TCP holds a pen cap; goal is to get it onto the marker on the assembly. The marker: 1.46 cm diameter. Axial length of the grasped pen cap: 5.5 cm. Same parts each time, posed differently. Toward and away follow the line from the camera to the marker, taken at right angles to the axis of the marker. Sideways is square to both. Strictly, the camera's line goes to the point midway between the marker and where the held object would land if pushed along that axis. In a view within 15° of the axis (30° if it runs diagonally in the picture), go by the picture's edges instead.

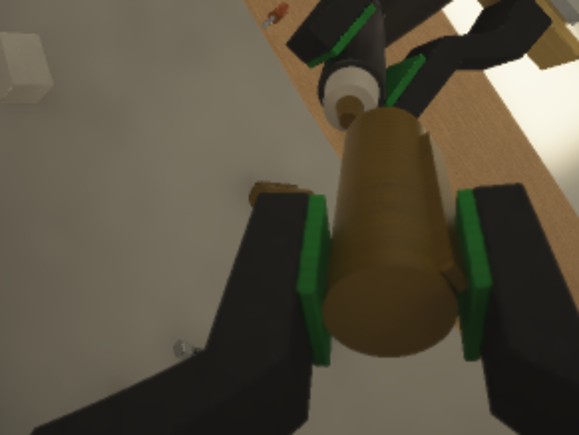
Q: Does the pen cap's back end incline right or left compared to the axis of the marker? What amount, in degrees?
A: 0 degrees
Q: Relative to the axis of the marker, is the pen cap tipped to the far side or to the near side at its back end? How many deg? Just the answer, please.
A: 0 degrees

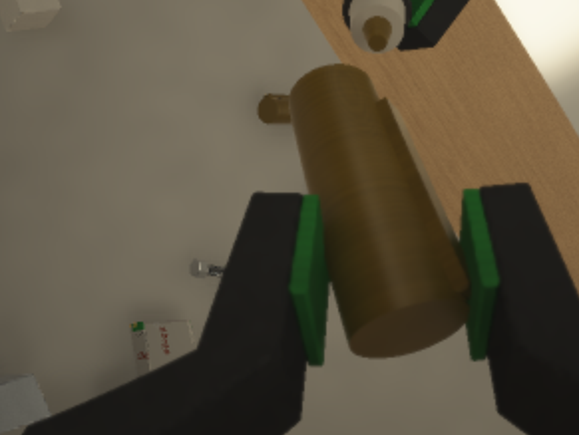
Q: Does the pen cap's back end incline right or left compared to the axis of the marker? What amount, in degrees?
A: Right, 16 degrees
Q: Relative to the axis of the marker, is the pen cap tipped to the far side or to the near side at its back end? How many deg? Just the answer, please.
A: Far side, 9 degrees

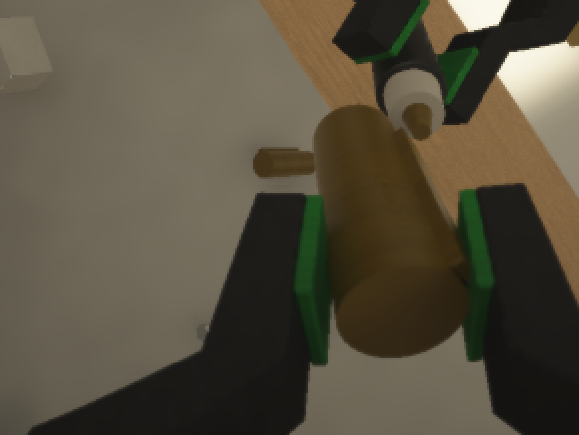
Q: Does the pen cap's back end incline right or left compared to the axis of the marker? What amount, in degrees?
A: Right, 6 degrees
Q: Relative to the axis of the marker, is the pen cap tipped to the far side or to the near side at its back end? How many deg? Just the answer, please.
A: Near side, 5 degrees

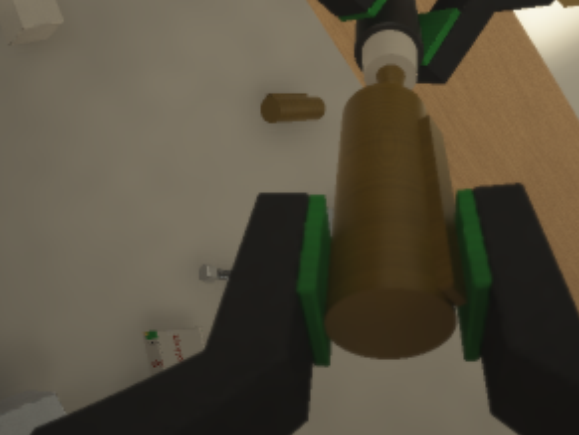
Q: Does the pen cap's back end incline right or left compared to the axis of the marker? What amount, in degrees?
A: 0 degrees
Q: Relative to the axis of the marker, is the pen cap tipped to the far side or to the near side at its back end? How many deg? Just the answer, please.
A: Near side, 3 degrees

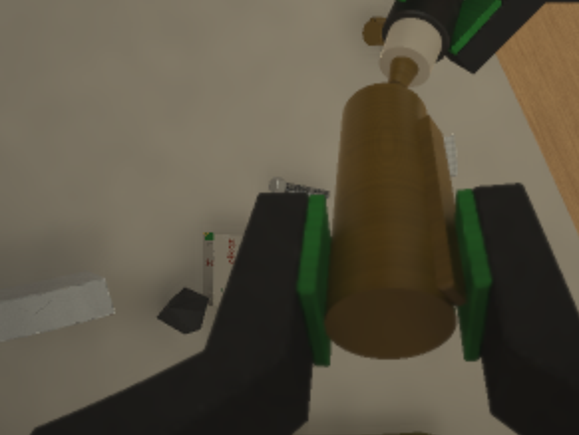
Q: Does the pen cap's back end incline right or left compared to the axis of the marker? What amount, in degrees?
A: Right, 12 degrees
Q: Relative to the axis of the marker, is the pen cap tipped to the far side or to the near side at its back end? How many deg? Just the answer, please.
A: Near side, 17 degrees

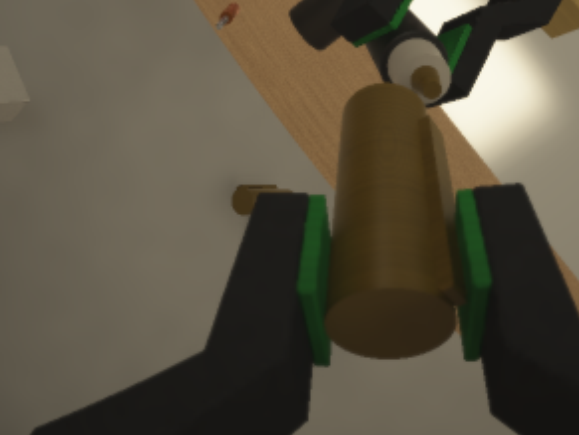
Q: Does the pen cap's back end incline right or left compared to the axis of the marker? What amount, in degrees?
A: Left, 12 degrees
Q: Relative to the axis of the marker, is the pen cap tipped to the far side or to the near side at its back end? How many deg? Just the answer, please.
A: Far side, 5 degrees

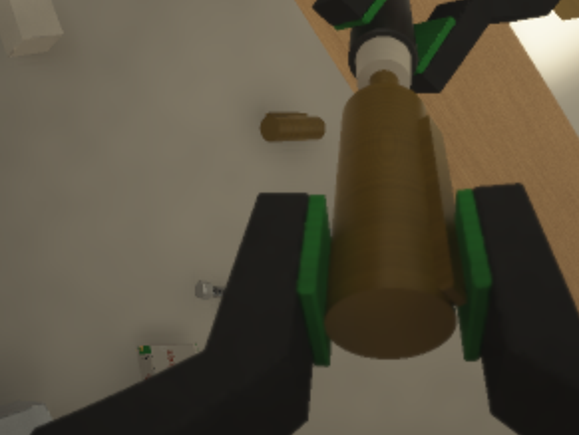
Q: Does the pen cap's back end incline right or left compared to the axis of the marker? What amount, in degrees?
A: 0 degrees
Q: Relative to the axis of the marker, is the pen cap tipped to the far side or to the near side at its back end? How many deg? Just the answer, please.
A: 0 degrees

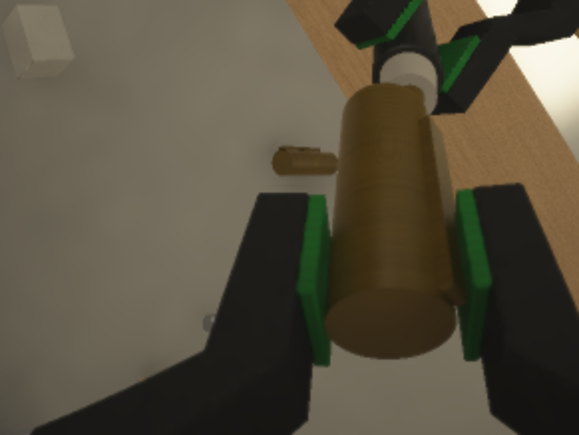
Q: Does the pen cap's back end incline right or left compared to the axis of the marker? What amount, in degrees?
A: Right, 1 degree
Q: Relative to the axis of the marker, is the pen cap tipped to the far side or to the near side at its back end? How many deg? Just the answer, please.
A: Far side, 5 degrees
